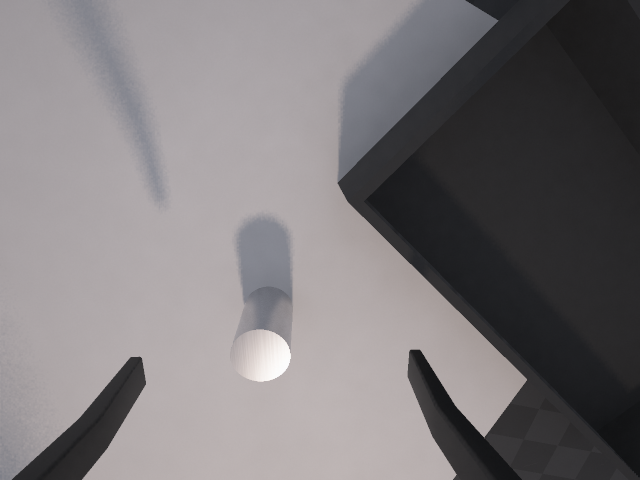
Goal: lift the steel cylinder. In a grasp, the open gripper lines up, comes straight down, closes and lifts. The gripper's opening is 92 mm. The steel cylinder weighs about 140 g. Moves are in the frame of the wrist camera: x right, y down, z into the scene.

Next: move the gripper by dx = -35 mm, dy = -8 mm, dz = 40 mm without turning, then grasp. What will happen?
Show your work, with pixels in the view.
Open fingertips: (106, 323) and (311, 318)
Their height above the table: 15 mm
Way in: clear.
The fingers overlap it by 25 mm from their tips.
Width at the pads: 23 mm
Once gripped, the pads press on it head-on.
Weight: about 140 g
Center of mass: (265, 329), 3 mm horizontally from the middle of where it's gripped
The pads can hold that.
Answer: It's held firmly, and lifts cleanly.

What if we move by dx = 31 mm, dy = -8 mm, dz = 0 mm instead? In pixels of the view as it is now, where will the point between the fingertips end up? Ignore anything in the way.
(366, 343)

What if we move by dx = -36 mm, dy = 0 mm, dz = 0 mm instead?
(174, 367)

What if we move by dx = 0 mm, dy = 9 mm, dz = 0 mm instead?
(278, 394)

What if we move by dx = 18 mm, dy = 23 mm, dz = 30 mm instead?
(328, 396)

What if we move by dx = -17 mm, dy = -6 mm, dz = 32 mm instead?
(247, 329)

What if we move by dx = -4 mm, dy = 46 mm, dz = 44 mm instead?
(280, 434)

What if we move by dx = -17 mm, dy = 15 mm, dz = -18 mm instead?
(214, 437)
